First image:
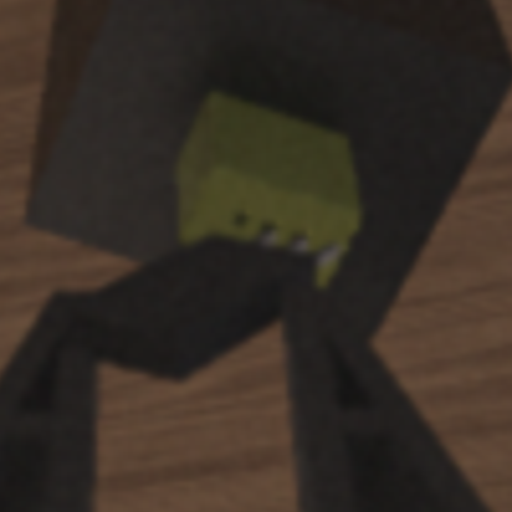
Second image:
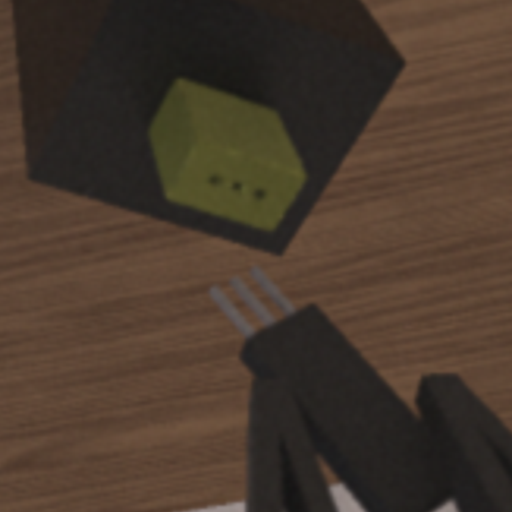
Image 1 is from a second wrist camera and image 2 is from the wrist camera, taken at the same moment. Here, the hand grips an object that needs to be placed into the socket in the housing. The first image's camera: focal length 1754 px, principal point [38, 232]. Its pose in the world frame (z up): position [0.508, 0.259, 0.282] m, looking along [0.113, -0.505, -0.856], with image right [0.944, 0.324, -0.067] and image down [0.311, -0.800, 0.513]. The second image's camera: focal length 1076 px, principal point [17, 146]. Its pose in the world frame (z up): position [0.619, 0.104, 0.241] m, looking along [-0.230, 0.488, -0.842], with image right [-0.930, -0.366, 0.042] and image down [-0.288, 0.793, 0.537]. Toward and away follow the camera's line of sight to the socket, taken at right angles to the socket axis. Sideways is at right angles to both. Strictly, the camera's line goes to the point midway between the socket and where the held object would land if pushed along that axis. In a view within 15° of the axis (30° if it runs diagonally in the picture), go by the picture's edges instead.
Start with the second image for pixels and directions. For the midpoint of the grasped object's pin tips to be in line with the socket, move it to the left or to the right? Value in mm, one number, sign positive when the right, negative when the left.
+4.6
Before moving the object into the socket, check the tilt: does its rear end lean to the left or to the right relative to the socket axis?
right
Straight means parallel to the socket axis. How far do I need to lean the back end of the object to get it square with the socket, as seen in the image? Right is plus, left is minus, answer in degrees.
-21°
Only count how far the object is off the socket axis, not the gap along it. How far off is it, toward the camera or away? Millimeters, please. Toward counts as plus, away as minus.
-4.6 mm
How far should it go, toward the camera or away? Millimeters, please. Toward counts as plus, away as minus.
+4.6 mm
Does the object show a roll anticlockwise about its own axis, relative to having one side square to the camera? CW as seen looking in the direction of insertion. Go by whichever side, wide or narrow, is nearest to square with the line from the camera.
no
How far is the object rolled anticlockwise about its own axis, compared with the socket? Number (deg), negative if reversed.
+22
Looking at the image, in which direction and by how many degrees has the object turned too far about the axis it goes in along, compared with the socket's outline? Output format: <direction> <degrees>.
counterclockwise 22
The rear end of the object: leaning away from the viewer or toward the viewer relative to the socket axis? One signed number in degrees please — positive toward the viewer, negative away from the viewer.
-25
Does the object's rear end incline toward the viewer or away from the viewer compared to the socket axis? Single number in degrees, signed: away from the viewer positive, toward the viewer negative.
+25
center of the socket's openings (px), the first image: [269, 229]
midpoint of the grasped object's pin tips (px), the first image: [302, 242]
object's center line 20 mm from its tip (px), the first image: [211, 293]
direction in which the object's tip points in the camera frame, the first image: [0.54, -0.23, 0.81]
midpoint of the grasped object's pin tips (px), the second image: [233, 279]
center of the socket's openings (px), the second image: [236, 188]
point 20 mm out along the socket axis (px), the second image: [270, 279]
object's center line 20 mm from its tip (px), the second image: [333, 396]
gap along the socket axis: 12.7 mm
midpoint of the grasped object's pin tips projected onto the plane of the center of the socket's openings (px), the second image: [214, 222]
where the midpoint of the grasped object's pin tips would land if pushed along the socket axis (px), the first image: [294, 181]
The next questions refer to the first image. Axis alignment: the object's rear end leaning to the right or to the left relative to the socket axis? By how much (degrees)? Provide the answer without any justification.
26° left
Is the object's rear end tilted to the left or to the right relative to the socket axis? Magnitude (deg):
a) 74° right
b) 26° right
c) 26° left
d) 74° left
c
